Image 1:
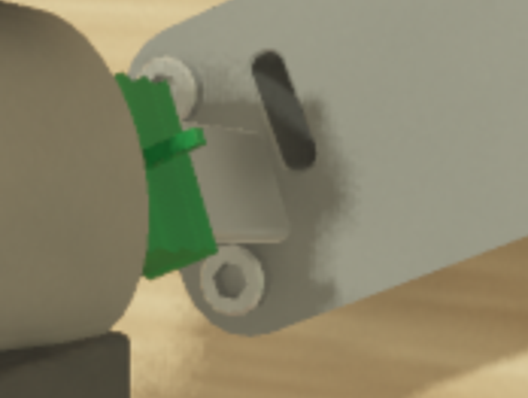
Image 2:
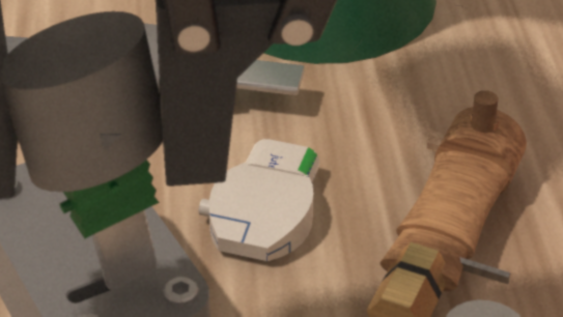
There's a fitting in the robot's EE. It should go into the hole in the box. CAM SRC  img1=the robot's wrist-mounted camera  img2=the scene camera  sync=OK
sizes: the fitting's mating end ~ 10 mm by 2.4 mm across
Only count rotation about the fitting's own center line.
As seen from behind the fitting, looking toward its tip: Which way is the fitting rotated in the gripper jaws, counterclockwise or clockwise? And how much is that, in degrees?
24 deg counterclockwise

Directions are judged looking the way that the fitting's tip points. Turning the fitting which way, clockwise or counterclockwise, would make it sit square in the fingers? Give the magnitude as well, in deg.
24 deg clockwise

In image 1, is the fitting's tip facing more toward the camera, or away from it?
away

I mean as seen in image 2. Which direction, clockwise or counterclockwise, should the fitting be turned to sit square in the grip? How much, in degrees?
24 deg clockwise

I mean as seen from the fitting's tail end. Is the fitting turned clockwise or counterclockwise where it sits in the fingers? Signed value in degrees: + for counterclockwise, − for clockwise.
24
